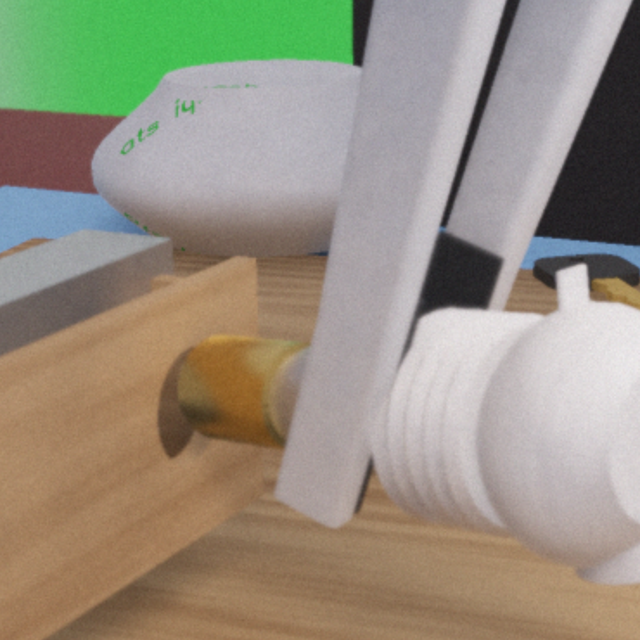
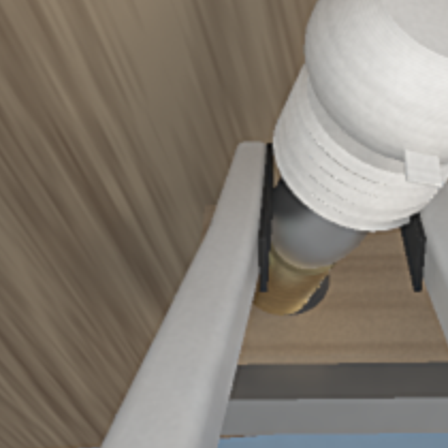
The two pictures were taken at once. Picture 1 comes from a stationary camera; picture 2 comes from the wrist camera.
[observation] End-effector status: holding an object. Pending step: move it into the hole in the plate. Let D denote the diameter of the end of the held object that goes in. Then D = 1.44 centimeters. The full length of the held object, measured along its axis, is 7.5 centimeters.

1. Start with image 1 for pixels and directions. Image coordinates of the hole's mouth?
x=190, y=405
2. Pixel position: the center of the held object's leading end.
x=217, y=386
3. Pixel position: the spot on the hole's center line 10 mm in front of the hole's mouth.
x=252, y=415
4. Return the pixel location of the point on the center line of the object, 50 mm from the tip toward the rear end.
x=485, y=422
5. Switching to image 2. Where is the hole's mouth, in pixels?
x=289, y=279
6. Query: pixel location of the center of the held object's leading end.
x=275, y=281
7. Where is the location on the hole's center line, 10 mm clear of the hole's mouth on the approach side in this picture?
x=287, y=249
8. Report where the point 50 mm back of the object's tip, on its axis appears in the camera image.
x=369, y=132
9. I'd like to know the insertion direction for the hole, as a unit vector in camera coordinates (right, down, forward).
[0.02, 0.73, 0.68]
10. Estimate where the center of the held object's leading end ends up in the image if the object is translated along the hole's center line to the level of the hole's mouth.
x=276, y=290
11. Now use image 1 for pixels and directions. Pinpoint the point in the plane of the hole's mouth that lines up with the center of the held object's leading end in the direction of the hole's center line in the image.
x=199, y=383
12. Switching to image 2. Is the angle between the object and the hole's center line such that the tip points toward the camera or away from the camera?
away
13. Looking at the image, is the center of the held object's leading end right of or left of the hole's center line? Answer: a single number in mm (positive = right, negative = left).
-3
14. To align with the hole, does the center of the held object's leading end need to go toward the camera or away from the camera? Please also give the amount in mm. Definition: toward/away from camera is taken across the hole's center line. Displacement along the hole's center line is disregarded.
away, 2 mm
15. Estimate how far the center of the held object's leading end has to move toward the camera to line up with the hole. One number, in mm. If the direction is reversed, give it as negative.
-2
